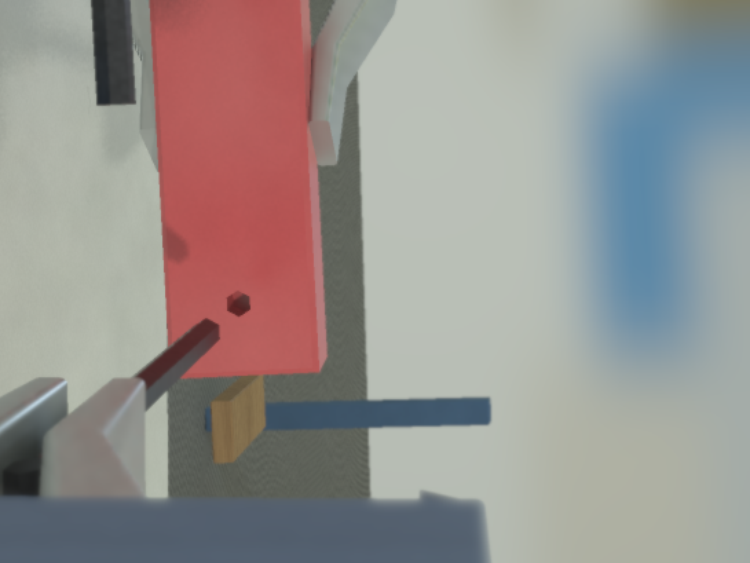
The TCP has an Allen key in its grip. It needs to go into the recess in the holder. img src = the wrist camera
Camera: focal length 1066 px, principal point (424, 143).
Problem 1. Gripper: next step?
It's lined up and straight, so slide it straight in.
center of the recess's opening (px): (238, 303)
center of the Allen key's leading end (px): (207, 332)
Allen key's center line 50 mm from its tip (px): (122, 407)
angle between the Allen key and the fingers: 0°
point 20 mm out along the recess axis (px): (218, 322)
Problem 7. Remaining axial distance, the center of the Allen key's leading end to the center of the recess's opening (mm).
Unclear from nearly end-on: probably 13 to 37 mm. A look from the side would help.
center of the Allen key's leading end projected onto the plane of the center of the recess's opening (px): (238, 303)
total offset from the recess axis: 0 mm
